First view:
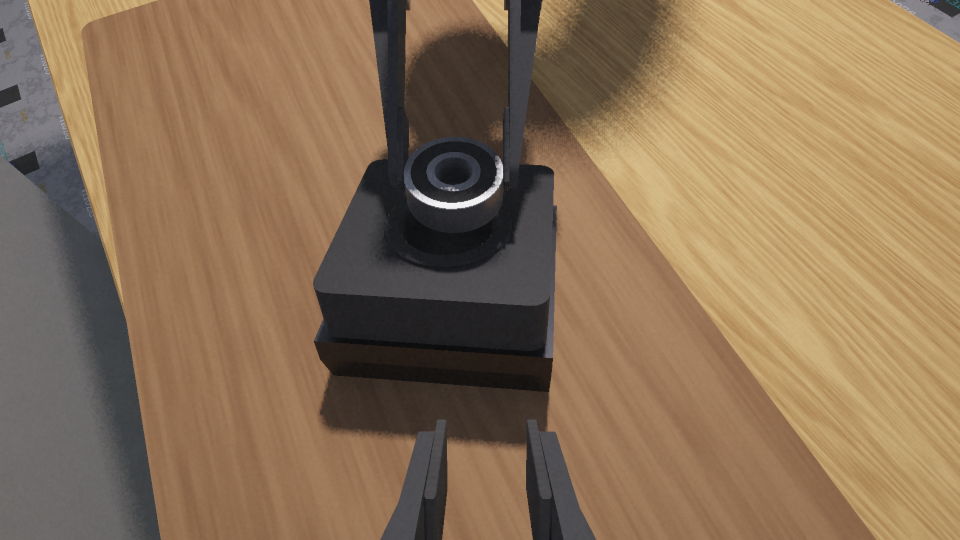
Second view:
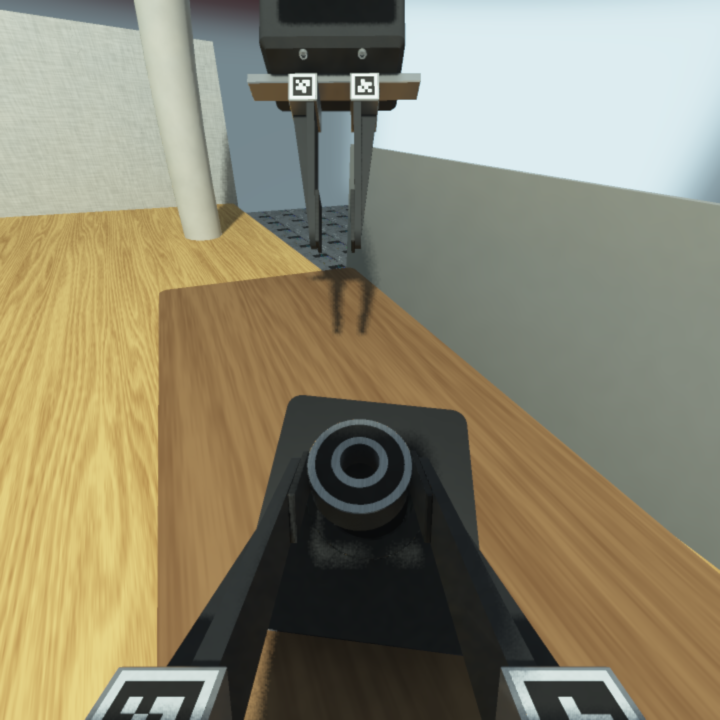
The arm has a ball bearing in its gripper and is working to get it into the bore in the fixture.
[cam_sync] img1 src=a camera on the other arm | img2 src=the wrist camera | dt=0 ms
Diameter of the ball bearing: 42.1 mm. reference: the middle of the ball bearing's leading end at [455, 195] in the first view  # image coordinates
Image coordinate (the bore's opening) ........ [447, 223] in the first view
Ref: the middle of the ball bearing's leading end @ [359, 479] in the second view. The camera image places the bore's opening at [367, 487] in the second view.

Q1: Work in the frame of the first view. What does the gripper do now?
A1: Tilt the ball bearing's back end 13° further from the camera, pivoting on its leading end. Shift the ball bearing 4.3 mm to the left. Then guide it straight in.
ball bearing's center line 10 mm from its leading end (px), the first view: [454, 179]
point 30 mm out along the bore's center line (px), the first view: [442, 166]
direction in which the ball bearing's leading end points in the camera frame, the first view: [0.00, 0.57, 0.82]
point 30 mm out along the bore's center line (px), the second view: [371, 467]
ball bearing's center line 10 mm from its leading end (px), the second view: [359, 467]
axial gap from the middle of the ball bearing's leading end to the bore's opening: 14.8 mm
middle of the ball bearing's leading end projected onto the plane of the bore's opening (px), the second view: [358, 488]
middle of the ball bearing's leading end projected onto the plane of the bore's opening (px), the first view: [456, 222]
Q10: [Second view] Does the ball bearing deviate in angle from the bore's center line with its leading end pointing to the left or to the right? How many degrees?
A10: 1° right
